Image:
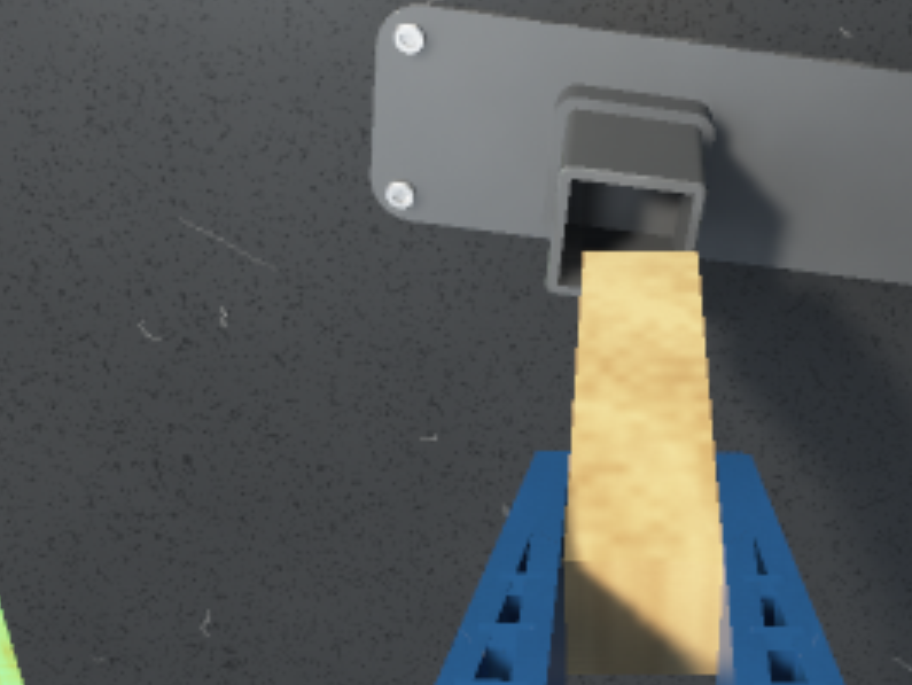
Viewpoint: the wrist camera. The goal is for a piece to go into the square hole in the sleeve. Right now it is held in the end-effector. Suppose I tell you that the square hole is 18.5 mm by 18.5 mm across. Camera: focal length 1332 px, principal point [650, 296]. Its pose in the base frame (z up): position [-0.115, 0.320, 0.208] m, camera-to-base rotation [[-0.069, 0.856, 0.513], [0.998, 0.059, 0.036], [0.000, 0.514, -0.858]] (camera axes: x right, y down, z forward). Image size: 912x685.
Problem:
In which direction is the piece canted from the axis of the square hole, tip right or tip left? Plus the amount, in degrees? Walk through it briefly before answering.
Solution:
Tip at [640, 300]
50 mm back along its center line: [642, 530]
If it were straight, that would be at [637, 527]
The difference has a component of 4.7 px right
At about 8.79 px/mm, that's 4.7 / 8.79 = 0.5 mm
Its back end leans asin(0.5 / 50) = 1° that way, so its tip points left
Answer: 1 degree left
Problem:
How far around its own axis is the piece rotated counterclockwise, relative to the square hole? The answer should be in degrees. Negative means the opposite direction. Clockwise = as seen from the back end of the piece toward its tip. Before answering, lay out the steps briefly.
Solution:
Across its tip, its midline runs from [584, 300] to [695, 300]
Matched to the square hole, that would run from [584, 293] to [695, 306]
So it's rolled about 8° counterclockwise
Answer: 8
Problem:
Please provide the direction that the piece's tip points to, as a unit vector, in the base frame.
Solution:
[-0.01, -0.01, -1.00]
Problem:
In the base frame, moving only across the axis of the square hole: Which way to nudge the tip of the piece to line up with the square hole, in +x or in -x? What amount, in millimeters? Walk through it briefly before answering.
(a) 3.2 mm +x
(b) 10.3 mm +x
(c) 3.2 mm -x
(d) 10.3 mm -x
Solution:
Move right ≈ -2.5 mm, along [-0.04, 1.00, 0.00]
Move away from the camera ≈ -3.3 mm, along [1.00, 0.04, 0.00]
x: -2.5 × -0.04 + -3.3 × 1.0 = -3.2 mm
Answer: c
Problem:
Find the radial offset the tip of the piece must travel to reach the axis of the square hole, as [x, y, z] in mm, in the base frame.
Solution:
[-3.2, -2.7, 0.0]
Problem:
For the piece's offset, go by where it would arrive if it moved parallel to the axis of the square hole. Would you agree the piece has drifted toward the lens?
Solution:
No
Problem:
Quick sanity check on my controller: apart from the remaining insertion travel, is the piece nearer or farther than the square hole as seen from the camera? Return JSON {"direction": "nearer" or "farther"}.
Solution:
{"direction": "farther"}
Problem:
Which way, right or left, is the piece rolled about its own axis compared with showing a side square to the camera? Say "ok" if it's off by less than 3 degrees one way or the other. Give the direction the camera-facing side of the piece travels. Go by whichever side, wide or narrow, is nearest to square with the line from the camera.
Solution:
ok
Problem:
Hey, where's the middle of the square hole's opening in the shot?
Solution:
[624, 240]
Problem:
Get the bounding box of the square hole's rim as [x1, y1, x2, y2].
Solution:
[557, 178, 694, 300]
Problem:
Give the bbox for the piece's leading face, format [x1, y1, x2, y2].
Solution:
[583, 251, 697, 347]
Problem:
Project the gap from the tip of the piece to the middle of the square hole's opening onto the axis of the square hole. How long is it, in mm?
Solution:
11.8 mm
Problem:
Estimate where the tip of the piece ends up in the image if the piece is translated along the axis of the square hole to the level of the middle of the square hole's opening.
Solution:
[640, 260]
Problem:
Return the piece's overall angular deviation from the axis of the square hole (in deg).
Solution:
1
